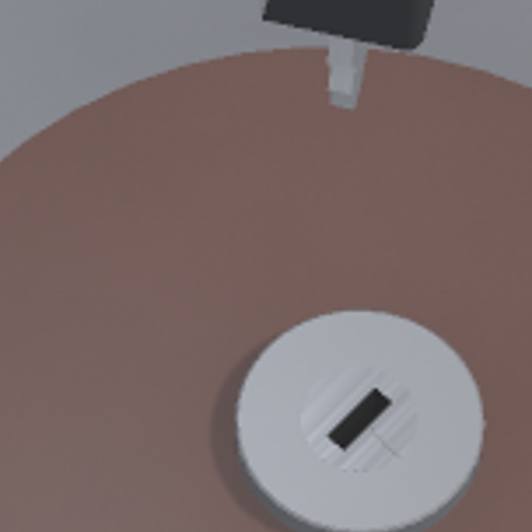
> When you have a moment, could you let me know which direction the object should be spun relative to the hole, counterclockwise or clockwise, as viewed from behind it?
Clockwise
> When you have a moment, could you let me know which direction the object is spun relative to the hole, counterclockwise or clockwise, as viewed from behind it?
Counterclockwise
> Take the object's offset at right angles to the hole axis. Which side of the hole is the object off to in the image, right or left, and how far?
Left, 3 mm
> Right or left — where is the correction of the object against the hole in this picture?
Right
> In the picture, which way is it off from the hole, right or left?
left
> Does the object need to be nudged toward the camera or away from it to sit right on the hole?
Away from it
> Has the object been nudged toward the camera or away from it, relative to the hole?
Toward it
